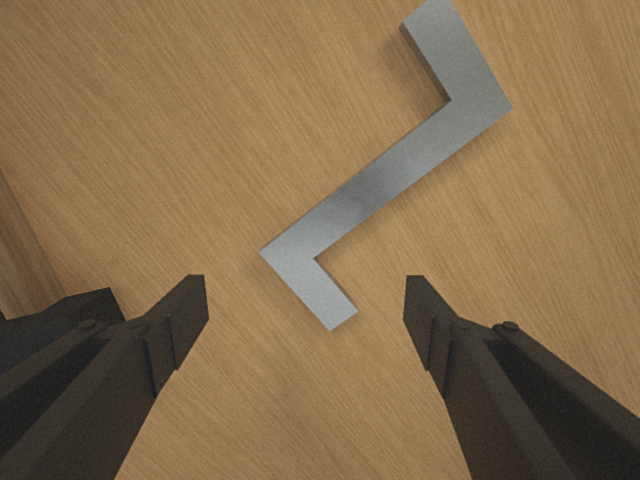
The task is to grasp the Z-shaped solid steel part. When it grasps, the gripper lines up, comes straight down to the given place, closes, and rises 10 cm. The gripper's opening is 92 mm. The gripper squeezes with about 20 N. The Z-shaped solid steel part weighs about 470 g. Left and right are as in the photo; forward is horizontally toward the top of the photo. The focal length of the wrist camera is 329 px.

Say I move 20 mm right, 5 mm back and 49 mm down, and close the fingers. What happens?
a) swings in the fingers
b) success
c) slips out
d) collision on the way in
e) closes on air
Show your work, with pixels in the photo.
Open fingertips: (266, 268) and (416, 268)
Their height above the table: 8 mm
Way in: a finger hits the Z-shaped solid steel part at (264, 251).
Answer: d

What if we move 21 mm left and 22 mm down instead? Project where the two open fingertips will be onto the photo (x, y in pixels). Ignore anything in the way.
(180, 277) and (354, 278)

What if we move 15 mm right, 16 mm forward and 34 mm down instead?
(252, 242) and (419, 243)
